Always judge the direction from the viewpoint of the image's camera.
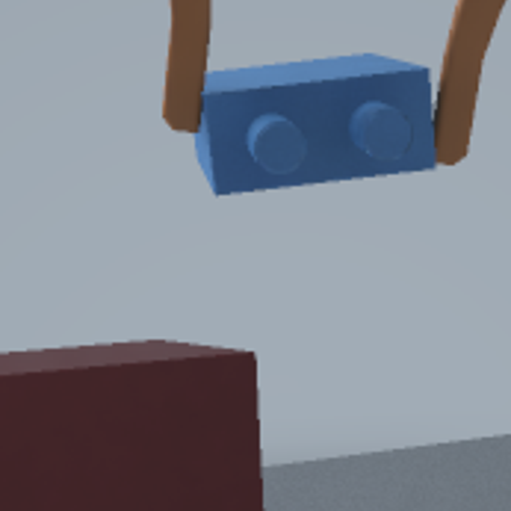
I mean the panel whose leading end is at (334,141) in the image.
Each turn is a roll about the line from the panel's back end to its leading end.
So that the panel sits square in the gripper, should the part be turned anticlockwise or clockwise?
Clockwise
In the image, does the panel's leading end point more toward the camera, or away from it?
Toward
